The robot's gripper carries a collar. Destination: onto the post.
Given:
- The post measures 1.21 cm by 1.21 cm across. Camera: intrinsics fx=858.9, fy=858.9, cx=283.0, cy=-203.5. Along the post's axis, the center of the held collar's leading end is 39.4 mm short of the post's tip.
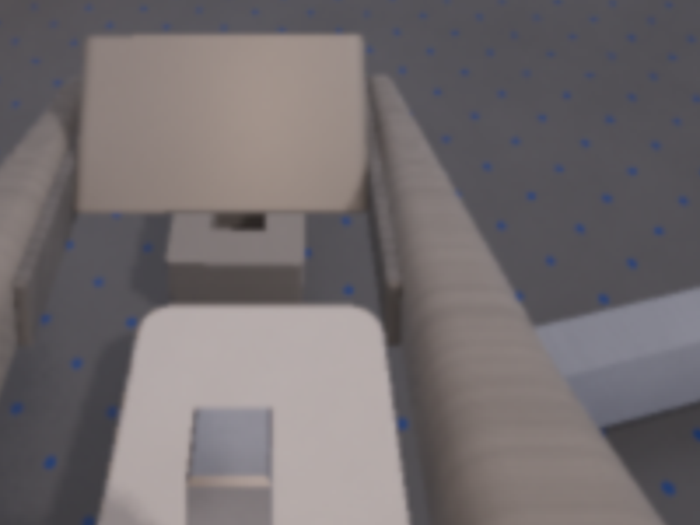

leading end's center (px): (228, 200)
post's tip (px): (230, 440)
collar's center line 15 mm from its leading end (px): (230, 85)
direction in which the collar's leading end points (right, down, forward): [0.00, 0.94, -0.35]
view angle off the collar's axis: 85 degrees
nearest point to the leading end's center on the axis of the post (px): (227, 203)
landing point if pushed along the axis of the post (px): (232, 436)
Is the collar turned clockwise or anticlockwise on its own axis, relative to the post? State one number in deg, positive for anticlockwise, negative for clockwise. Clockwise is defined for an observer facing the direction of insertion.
0
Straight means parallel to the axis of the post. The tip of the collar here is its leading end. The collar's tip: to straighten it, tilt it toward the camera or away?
Away, by 33°.
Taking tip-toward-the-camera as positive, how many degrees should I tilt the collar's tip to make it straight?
-33 degrees
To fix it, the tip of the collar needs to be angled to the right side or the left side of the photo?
It needs to be angled to the right side.
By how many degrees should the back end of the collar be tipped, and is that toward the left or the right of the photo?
2°, toward the left.
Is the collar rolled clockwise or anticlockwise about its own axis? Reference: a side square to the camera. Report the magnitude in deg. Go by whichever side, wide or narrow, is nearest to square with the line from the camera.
clockwise, 3 degrees
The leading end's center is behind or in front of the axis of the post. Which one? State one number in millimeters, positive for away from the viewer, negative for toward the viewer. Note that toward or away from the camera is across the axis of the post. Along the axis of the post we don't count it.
+0.7
